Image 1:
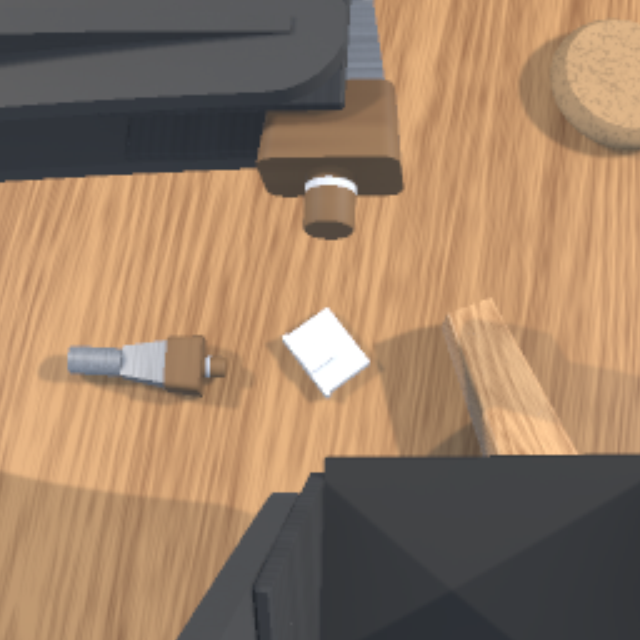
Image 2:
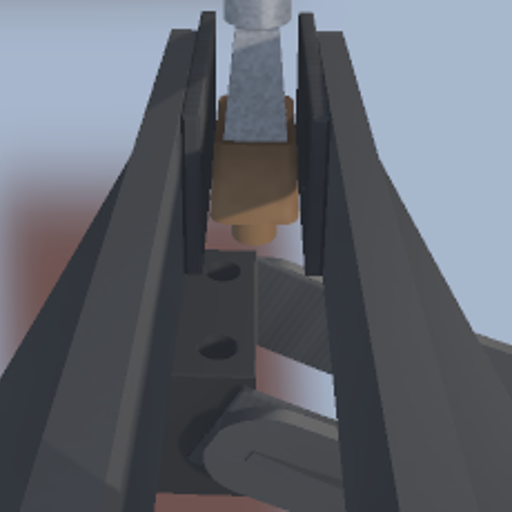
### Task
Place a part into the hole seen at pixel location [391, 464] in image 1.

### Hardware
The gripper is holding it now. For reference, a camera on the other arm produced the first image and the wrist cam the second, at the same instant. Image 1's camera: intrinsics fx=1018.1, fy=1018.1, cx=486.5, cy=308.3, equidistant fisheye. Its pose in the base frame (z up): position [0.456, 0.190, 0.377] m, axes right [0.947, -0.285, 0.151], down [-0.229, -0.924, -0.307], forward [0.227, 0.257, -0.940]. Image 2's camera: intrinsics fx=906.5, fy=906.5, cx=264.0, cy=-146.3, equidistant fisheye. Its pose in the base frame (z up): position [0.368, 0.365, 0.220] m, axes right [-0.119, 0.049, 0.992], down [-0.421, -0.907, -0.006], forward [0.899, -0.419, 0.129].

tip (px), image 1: [328, 230]
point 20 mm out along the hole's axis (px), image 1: [392, 332]
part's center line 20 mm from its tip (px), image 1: [334, 112]
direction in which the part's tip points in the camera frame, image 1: [0.01, 0.95, -0.31]
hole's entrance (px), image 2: [217, 347]
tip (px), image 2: [254, 234]
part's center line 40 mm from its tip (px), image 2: [257, 14]
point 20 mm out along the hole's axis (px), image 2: [217, 266]
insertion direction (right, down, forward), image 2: [-0.02, 0.99, 0.15]
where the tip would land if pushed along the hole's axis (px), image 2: [252, 378]
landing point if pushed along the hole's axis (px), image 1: [321, 456]
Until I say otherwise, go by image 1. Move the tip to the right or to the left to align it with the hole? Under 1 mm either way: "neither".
right
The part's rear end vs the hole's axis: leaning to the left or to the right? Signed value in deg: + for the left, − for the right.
0
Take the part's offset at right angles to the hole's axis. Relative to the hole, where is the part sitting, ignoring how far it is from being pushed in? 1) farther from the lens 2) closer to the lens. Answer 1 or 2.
2
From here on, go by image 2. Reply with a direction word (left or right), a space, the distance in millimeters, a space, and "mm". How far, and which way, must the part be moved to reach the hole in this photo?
left 6.5 mm
